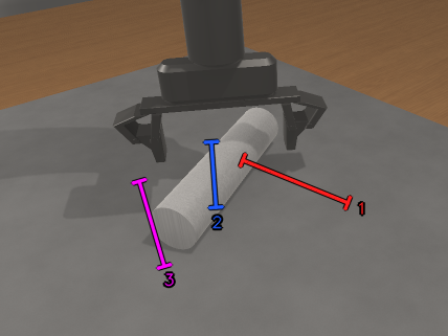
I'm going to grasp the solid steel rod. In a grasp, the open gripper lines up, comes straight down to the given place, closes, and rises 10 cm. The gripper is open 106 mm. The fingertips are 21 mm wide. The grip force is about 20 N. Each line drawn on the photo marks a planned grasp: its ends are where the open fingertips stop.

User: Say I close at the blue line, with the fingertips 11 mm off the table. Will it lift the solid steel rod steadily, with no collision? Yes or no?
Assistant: No
